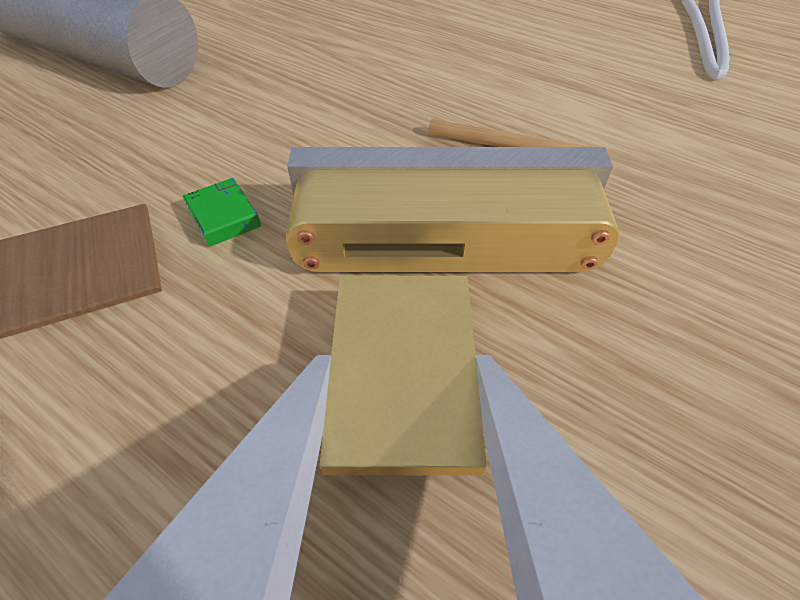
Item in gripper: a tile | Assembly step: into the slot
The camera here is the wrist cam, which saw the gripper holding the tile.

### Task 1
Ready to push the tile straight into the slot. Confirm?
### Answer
Yes. It's lined up and straight, so guide it straight in.
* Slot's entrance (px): x=403, y=250
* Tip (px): x=403, y=281
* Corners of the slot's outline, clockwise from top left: x=342, y=243, x=465, y=243, x=463, y=257, x=344, y=257
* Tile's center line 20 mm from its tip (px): x=403, y=350
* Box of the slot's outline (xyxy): [342, 243, 465, 257]
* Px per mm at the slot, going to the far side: 2.7
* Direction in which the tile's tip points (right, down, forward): [0.00, -0.79, 0.62]
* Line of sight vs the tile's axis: 49°
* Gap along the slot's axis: 10.5 mm
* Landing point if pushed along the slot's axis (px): x=403, y=250
